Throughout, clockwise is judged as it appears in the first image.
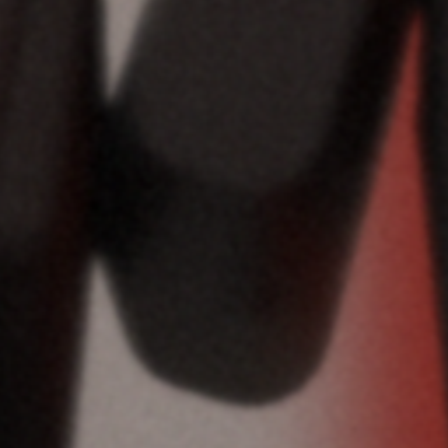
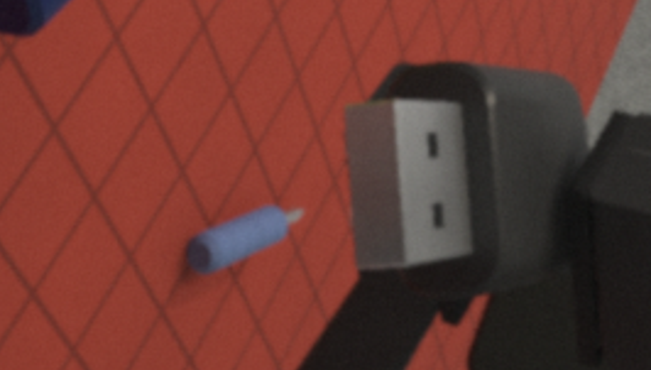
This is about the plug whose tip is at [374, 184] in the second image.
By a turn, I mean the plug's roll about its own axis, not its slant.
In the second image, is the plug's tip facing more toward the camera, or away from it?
toward
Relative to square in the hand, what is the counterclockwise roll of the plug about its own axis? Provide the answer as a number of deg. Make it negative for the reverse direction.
-16.9
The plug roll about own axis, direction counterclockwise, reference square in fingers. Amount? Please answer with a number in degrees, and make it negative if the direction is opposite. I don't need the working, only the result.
-16.9
